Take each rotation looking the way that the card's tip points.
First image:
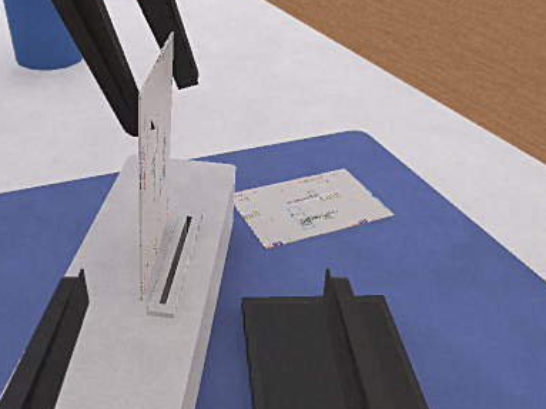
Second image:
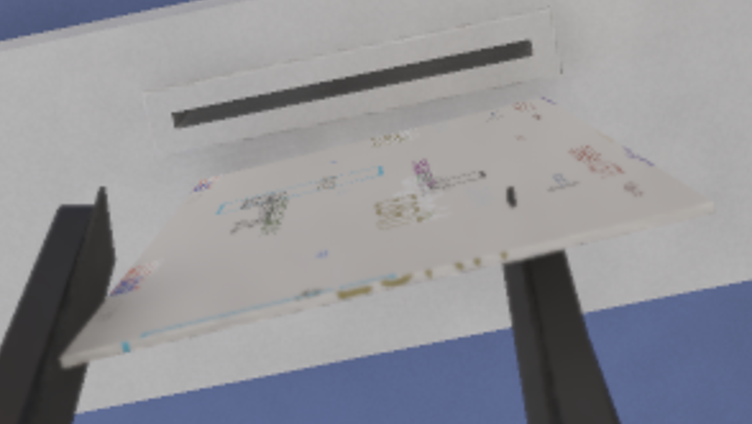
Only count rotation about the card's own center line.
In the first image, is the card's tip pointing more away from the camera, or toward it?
Away
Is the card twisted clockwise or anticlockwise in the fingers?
Anticlockwise
